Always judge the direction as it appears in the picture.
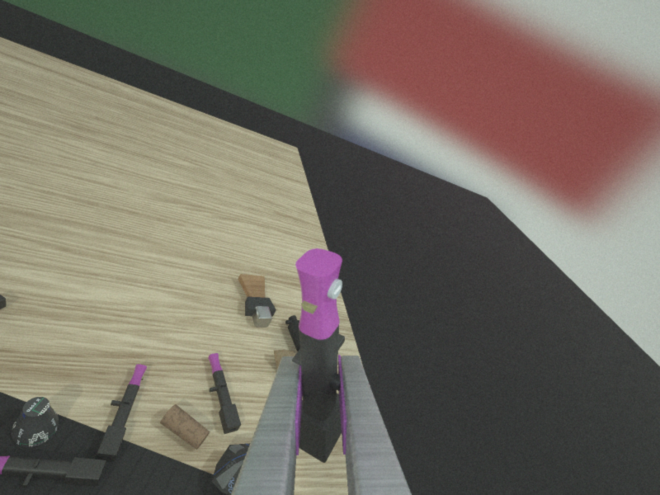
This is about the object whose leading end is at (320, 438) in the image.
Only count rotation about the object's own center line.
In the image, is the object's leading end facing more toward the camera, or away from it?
Away

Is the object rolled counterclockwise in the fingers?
No
